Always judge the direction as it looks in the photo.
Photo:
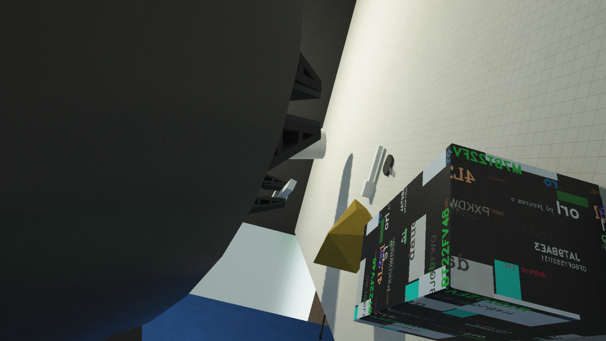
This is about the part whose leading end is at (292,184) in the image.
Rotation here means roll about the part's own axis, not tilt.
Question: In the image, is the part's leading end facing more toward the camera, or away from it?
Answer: toward
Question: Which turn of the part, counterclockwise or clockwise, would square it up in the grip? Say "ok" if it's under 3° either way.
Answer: counterclockwise
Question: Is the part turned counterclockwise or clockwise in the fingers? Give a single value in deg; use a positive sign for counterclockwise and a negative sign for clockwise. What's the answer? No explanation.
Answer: -20
